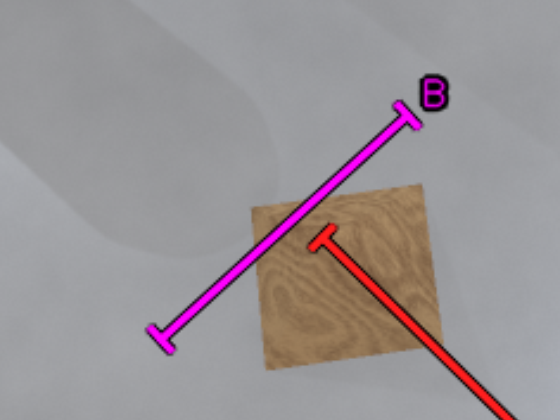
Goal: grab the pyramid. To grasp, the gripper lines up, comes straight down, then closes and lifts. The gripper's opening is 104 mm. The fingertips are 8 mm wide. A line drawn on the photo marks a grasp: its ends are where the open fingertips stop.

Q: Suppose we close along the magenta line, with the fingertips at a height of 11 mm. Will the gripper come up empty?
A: Yes.
